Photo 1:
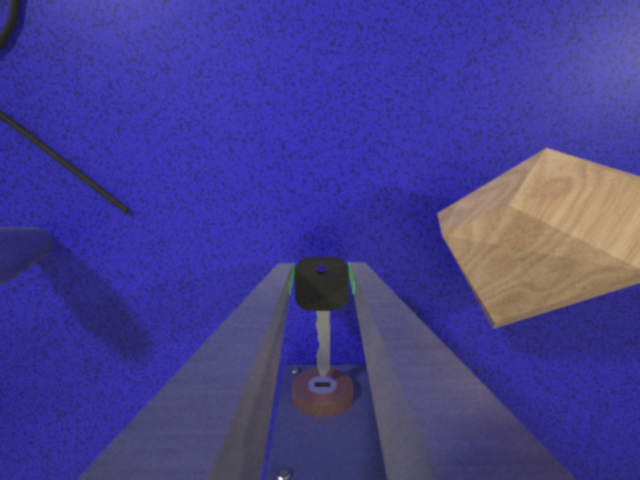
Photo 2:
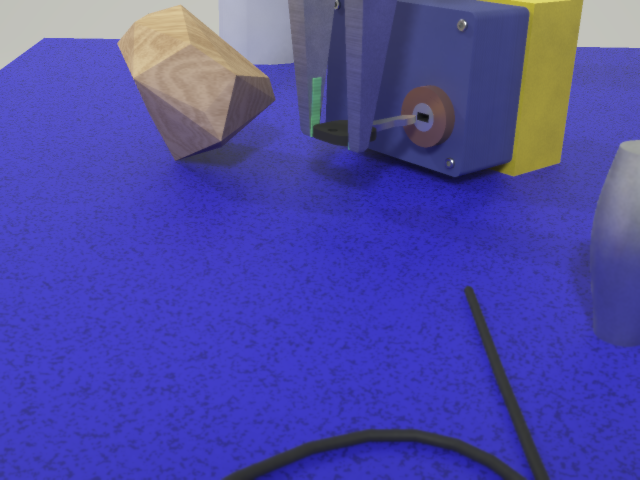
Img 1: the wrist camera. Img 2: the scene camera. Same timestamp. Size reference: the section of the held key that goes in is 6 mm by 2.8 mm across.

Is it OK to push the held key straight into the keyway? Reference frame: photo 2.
Yes. It's lined up and straight, so guide it straight in.
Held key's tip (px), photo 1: [322, 373]
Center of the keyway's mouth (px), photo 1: [322, 384]
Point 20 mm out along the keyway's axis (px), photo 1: [322, 341]
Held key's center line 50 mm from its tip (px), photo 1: [321, 258]
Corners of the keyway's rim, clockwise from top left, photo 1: [314, 382], [330, 382], [330, 387], [314, 387]
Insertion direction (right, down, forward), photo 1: [0.01, 0.97, 0.23]
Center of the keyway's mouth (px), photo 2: [422, 117]
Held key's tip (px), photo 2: [414, 118]
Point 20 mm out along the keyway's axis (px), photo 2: [389, 124]
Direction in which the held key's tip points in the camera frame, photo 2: [0.75, -0.23, 0.62]
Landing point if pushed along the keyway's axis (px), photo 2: [422, 116]
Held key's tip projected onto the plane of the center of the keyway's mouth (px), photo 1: [323, 384]
